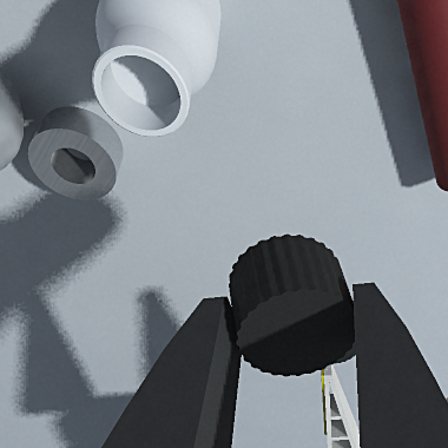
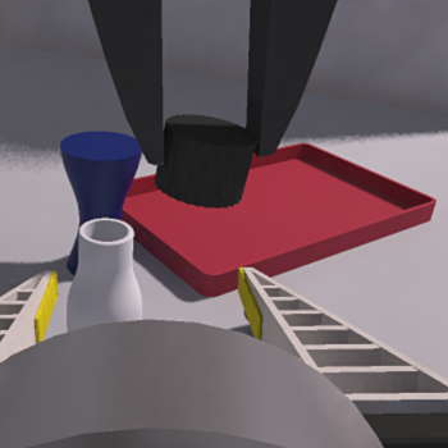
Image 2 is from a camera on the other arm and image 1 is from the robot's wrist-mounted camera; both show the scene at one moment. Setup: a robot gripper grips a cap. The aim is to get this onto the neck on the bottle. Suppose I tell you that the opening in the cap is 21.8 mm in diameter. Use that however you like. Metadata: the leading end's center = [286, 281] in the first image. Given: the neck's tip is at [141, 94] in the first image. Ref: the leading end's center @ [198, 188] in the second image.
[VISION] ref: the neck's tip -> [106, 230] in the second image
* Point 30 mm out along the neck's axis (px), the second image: [107, 157]
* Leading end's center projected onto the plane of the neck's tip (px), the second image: [188, 278]
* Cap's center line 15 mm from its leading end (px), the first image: [296, 323]
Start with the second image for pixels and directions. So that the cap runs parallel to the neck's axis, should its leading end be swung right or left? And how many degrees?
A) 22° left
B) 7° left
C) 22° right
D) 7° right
D
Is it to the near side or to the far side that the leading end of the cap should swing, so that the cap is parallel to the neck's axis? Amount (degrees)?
Far side, 1°
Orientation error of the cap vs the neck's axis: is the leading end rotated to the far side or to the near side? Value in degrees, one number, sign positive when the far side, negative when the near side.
-1
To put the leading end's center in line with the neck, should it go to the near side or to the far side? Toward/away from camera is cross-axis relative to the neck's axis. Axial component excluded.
Far side
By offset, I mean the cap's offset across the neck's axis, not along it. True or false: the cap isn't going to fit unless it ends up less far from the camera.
False
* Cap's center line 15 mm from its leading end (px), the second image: [208, 143]
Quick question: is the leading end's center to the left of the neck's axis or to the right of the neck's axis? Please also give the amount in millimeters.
Right, 30.7 mm
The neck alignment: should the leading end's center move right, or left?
Left
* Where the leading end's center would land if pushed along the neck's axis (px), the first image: [281, 202]
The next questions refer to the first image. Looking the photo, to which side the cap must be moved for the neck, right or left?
Left
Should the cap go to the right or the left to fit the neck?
It should go to the left.
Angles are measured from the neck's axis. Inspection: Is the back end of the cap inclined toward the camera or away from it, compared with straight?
The back end is inclined 3° toward the camera.
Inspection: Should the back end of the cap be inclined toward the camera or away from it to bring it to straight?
The back end should be inclined 3° away from the camera.
